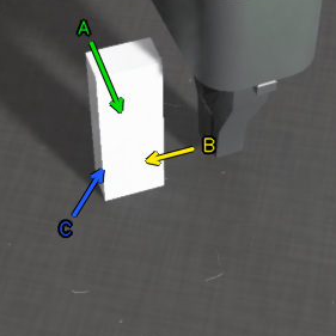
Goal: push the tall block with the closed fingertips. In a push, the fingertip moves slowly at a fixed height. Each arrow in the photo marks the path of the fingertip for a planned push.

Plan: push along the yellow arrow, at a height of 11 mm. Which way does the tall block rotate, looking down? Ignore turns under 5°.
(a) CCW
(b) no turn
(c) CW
b
